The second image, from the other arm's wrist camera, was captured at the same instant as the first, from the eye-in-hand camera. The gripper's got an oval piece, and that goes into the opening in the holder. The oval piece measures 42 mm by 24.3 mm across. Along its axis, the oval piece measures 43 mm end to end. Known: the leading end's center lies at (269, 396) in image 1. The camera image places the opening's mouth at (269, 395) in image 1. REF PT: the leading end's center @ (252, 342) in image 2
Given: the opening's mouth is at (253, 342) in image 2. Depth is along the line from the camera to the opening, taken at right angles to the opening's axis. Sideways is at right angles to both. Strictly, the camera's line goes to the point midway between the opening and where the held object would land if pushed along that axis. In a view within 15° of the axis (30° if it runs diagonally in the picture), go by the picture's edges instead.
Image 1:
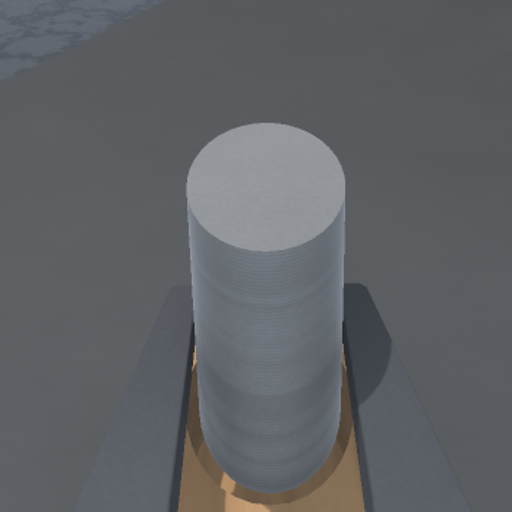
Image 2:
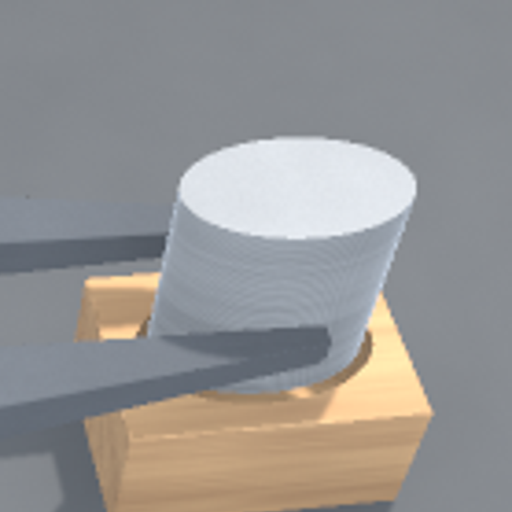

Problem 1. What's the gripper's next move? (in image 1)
It's lined up and straight, so push it straight in.

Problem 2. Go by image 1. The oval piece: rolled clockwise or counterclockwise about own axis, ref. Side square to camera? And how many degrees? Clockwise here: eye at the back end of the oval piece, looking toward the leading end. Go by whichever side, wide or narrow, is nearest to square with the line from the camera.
0 deg
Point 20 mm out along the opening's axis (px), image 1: (267, 299)
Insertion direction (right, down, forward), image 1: [0.02, 0.92, 0.38]
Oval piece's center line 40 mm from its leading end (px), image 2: (295, 197)
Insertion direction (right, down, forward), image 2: [-0.02, 0.66, 0.75]
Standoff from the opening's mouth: 0.0 cm
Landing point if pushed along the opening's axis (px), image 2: (252, 343)
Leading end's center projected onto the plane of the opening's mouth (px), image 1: (269, 396)
